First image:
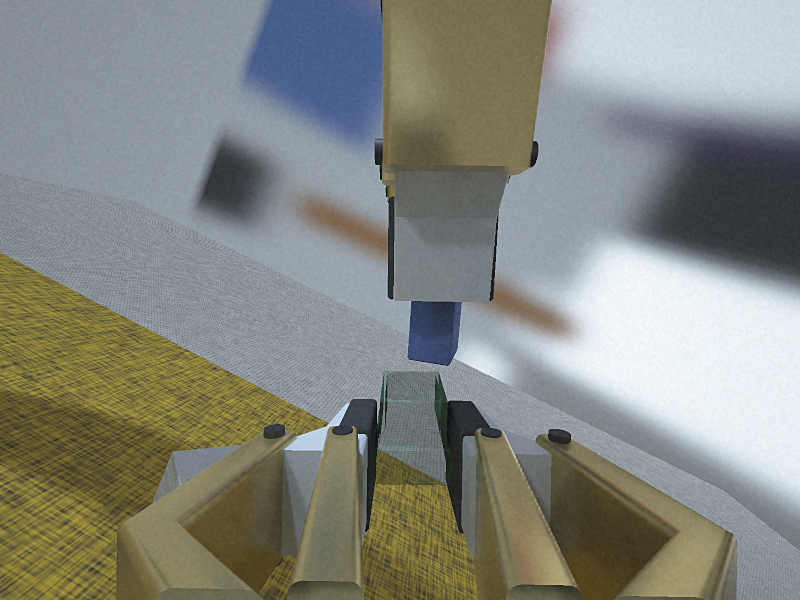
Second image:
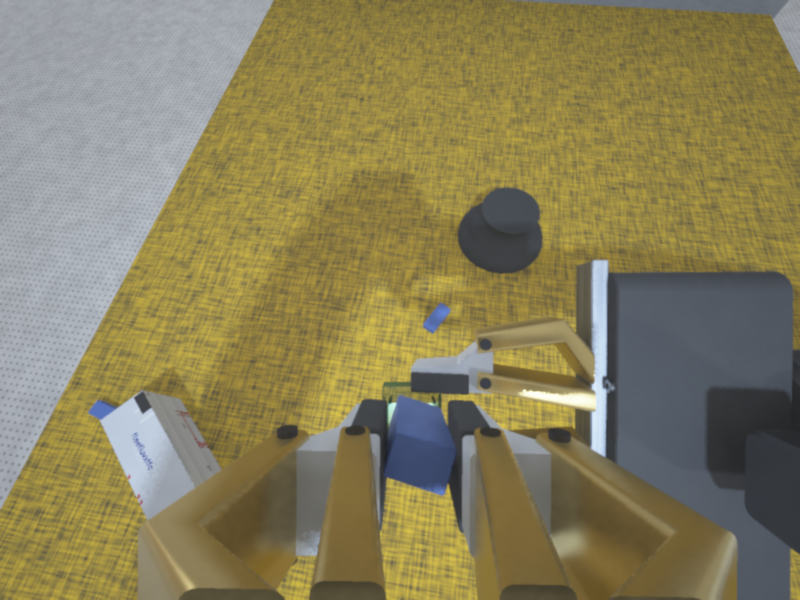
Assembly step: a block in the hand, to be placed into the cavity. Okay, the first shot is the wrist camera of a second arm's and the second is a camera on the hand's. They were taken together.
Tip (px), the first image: x=433, y=354
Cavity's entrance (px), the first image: x=412, y=385
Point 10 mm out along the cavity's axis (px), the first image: x=413, y=353
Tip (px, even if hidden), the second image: x=415, y=416
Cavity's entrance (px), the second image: x=412, y=423
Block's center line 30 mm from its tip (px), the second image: x=418, y=449
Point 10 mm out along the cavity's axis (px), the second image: x=413, y=433
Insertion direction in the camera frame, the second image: [0.01, 0.00, 1.00]
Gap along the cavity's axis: 10.0 mm
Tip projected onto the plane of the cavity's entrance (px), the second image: x=414, y=408
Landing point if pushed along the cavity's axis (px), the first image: x=432, y=386
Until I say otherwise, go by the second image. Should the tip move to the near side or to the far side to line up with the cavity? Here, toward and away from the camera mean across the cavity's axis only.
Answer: Far side
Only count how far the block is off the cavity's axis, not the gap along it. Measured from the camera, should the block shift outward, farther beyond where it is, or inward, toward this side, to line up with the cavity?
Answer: Outward
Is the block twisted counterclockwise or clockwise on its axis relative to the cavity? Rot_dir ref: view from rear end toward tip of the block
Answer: Clockwise
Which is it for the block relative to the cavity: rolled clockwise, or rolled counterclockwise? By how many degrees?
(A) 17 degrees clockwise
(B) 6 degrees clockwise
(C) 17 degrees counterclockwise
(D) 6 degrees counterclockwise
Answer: A
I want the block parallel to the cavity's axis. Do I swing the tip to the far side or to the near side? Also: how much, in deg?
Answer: Near side, 3 degrees
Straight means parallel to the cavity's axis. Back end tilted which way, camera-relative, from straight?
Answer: Toward the camera.
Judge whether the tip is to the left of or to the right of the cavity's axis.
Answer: Right
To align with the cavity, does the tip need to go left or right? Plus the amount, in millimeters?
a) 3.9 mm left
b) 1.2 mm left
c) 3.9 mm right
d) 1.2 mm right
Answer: b
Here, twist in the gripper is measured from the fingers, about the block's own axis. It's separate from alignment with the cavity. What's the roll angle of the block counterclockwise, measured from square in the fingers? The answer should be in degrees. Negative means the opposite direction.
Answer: -17
